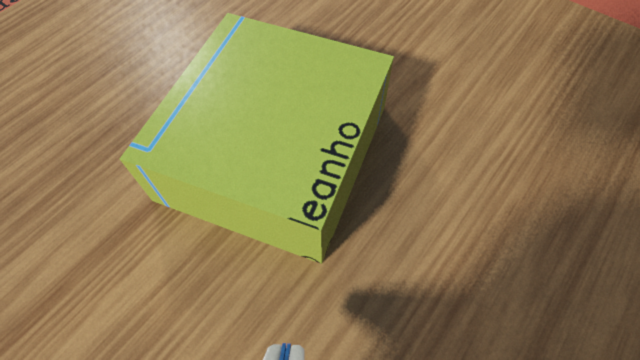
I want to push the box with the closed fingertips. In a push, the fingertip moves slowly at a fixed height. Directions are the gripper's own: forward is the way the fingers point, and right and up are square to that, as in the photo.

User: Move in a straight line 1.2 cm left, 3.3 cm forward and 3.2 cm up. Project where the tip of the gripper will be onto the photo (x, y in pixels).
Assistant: (258, 184)

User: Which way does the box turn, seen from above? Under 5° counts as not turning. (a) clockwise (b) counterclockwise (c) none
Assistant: c
